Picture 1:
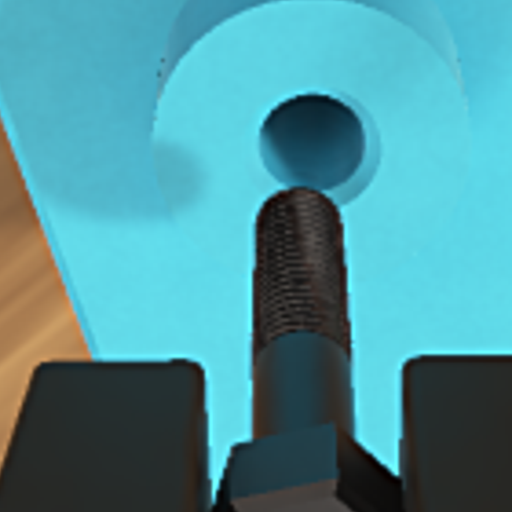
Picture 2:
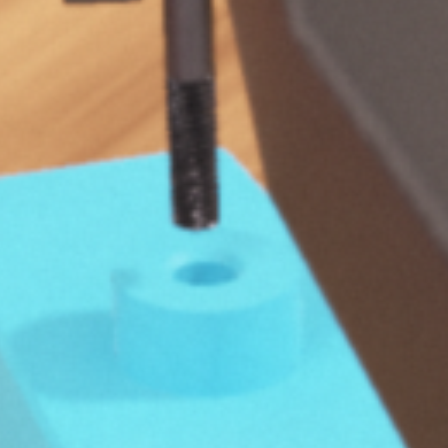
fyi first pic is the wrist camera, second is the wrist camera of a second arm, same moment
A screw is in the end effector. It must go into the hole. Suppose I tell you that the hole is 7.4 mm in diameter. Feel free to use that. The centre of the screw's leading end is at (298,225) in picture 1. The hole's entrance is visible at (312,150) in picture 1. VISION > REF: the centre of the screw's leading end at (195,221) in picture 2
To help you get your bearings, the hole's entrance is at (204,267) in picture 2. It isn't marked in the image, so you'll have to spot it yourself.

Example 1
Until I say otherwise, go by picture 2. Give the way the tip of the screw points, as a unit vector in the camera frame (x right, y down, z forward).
[0.06, 0.97, 0.23]
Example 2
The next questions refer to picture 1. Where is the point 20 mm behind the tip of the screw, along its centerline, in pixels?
(302,391)
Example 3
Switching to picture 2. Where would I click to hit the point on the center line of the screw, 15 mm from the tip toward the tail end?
(191,98)
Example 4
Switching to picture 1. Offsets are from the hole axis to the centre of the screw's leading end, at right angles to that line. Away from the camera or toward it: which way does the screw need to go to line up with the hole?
toward
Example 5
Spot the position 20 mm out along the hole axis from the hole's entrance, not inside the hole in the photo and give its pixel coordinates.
(316,297)
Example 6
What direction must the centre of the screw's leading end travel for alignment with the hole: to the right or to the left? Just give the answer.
right
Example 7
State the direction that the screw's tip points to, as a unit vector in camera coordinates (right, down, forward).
[-0.03, -0.57, 0.82]
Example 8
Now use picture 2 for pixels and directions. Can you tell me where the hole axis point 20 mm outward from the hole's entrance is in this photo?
(198,105)
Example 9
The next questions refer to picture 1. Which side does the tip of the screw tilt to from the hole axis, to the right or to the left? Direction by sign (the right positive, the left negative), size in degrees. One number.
0
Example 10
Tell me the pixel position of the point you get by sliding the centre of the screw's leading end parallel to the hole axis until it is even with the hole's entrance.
(297,178)
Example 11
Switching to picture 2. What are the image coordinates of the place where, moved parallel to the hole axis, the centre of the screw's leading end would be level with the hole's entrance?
(197,276)
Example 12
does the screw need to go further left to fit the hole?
no
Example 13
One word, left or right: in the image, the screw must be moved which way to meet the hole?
right
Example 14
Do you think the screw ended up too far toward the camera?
Yes
